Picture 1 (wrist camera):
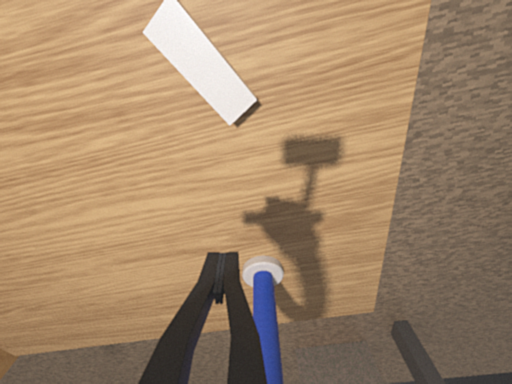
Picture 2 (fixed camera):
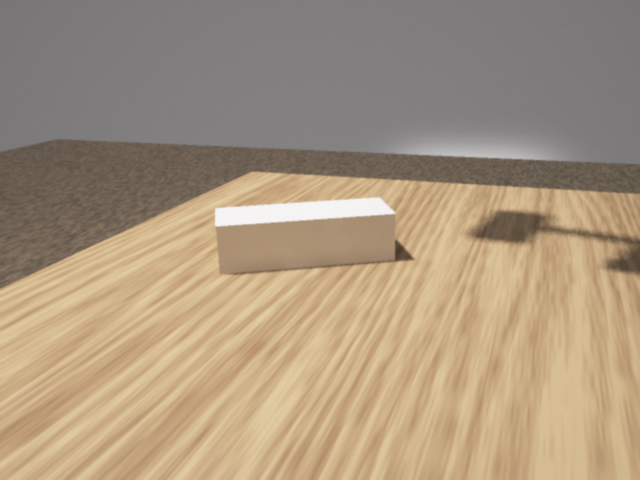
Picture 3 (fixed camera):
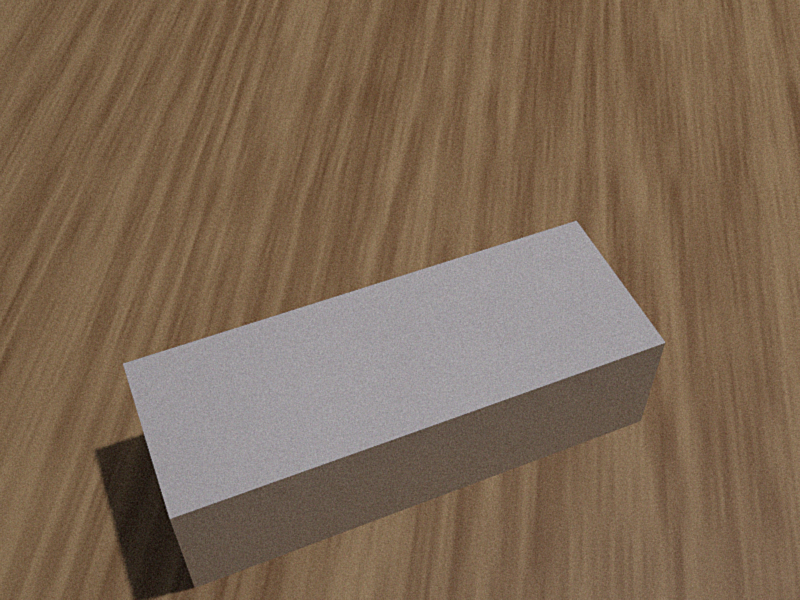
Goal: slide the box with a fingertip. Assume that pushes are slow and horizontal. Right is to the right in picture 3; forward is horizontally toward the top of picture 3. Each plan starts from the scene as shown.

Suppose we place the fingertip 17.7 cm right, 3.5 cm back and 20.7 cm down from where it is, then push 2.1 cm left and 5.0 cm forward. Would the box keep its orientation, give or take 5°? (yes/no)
no

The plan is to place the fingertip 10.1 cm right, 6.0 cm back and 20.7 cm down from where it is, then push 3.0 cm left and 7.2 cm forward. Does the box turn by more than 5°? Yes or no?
Yes

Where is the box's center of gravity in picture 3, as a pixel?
(396, 394)
